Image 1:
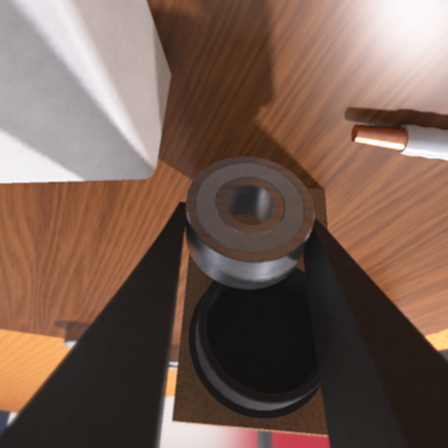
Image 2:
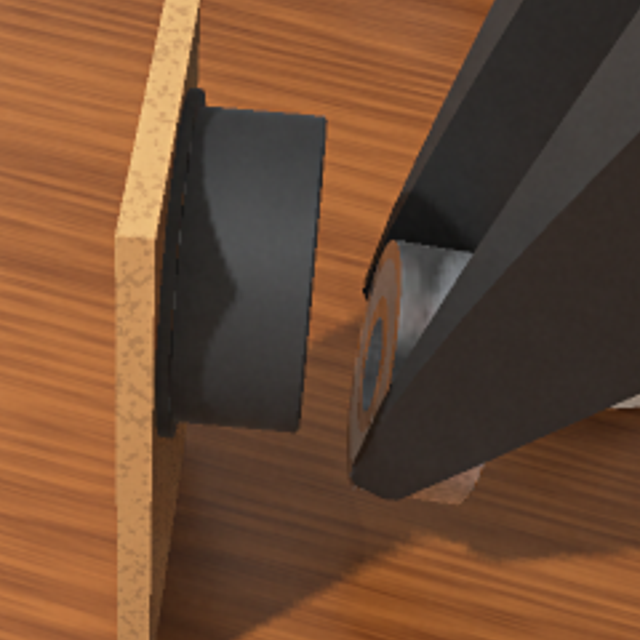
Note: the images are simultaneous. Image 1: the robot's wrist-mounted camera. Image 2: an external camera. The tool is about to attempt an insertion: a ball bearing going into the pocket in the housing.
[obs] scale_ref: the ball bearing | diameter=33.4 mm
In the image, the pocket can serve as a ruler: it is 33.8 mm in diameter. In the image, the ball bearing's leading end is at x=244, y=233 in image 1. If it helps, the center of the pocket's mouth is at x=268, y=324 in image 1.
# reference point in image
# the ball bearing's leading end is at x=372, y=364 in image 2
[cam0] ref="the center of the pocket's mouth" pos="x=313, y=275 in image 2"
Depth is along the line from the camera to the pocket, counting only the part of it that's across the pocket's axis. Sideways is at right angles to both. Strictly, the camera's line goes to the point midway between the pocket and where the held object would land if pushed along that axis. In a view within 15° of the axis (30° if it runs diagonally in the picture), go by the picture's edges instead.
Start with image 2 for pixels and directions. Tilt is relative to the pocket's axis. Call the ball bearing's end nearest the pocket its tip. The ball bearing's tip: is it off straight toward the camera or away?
Toward, by 6°.
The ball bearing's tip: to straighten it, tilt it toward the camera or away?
Away, by 6°.
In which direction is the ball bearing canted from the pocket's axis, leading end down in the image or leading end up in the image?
up
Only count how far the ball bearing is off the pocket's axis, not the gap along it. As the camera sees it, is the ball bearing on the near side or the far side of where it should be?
the far side
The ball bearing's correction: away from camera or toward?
Toward the camera.
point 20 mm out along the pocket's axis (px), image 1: x=283, y=302
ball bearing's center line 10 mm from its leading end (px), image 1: x=248, y=213
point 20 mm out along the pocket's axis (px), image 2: x=478, y=290
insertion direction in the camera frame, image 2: [-1.00, -0.09, 0.03]
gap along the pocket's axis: 9.0 mm
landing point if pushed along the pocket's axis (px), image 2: x=304, y=358
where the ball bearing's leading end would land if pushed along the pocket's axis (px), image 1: x=240, y=246
